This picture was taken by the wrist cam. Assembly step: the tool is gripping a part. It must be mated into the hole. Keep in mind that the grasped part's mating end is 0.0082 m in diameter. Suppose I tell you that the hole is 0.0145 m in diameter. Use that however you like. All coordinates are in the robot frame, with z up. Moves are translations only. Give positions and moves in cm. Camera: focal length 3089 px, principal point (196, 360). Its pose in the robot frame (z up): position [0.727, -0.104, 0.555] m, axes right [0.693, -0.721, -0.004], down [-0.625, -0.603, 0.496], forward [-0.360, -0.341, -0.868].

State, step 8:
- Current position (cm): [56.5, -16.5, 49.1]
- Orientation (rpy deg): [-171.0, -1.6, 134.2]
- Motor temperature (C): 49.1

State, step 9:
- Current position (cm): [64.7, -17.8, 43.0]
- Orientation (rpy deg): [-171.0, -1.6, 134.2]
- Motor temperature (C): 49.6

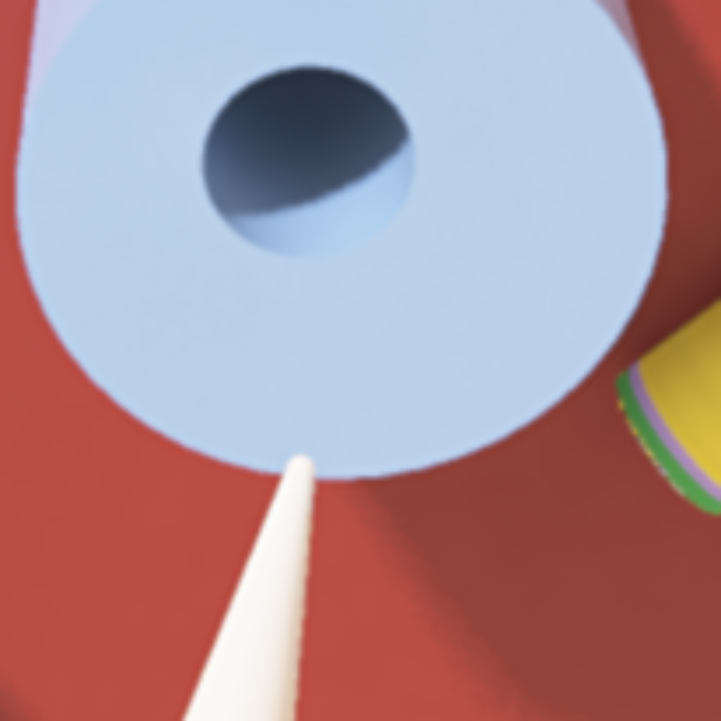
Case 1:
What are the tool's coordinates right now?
[64.7, -17.8, 43.0]
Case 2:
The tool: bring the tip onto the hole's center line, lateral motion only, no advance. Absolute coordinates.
[65.9, -16.7, 43.0]
